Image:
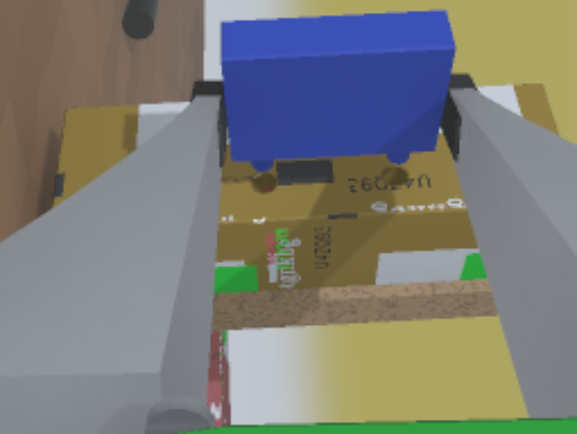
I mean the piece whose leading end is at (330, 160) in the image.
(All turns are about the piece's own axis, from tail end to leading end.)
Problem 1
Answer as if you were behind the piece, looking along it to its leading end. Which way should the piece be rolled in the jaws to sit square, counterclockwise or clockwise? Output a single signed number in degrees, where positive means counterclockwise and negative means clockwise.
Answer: -2
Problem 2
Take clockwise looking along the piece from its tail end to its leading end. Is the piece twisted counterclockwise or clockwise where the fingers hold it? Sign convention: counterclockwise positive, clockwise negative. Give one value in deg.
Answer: 2
